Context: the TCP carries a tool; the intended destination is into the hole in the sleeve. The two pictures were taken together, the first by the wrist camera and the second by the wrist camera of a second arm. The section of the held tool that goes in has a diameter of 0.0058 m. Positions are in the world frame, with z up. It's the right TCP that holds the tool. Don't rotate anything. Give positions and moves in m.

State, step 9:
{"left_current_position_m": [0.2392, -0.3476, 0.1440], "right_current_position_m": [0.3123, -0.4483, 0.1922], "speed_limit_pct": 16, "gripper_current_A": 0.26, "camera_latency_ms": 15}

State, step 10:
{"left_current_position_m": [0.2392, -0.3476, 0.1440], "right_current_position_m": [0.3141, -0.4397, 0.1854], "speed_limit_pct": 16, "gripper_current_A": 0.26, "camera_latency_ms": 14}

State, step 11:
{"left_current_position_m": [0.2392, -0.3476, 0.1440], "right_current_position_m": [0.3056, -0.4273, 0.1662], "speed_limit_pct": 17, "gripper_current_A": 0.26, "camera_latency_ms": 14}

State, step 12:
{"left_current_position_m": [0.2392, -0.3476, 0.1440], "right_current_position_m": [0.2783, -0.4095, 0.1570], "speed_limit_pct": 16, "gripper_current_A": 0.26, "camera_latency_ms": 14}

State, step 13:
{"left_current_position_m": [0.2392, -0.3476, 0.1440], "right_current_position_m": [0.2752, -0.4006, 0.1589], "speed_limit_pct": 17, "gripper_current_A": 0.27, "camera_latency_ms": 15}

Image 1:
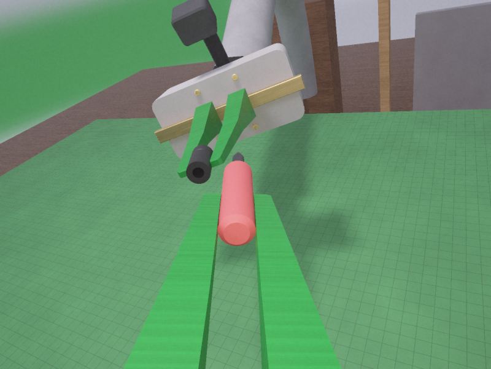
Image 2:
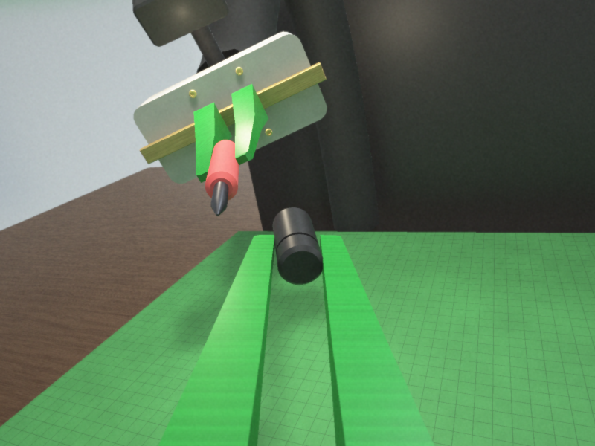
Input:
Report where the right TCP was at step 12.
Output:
[0.2783, -0.4095, 0.1570]
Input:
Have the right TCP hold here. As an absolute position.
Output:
[0.2752, -0.4006, 0.1589]
